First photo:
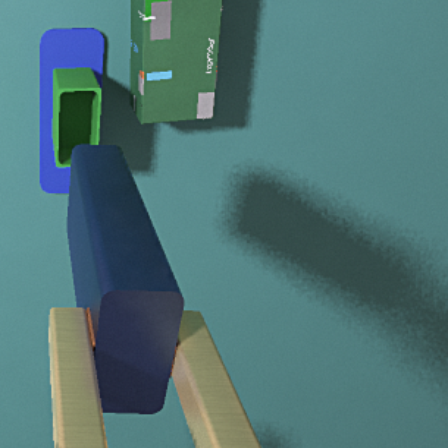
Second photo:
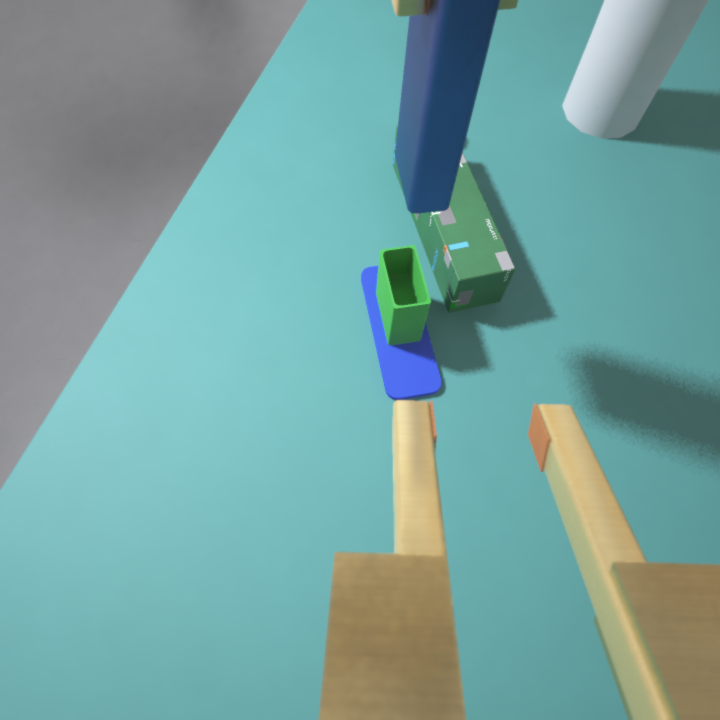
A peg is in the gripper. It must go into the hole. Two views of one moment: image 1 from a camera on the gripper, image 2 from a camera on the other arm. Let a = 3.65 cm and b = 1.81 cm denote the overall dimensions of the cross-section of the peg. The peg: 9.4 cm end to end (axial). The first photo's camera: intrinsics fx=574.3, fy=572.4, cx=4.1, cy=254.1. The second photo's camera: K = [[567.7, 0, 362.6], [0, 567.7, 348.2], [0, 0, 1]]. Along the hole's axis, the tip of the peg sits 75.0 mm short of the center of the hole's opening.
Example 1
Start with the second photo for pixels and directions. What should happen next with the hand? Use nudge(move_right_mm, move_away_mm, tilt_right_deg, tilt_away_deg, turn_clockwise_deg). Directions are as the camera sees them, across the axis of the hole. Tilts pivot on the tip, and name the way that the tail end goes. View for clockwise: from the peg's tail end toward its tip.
nudge(-0.1, 0.0, 0, 0, -2)
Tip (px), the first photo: [93, 191]
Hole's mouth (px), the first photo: [77, 129]
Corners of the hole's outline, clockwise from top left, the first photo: [59, 91], [98, 90], [95, 164], [58, 165]
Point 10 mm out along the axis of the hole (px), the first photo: [79, 135]
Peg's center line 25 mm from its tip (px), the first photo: [100, 222]
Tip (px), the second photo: [421, 179]
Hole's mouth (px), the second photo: [404, 275]
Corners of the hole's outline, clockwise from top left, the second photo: [381, 251], [413, 246], [428, 301], [395, 306]
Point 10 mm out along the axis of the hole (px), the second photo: [406, 265]
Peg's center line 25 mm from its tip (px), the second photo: [429, 134]
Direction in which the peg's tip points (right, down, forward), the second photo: [-0.03, 0.44, 0.90]
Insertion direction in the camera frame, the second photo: [-0.03, 0.44, 0.90]
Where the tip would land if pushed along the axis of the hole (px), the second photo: [404, 275]
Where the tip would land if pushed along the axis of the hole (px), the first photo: [77, 129]
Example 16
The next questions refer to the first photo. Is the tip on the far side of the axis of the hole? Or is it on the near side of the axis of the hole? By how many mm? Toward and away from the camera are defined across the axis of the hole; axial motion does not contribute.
0.1 mm to the far side
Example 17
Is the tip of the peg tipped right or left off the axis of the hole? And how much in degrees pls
0.0°
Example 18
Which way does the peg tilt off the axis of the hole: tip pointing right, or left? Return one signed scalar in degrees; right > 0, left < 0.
0.0
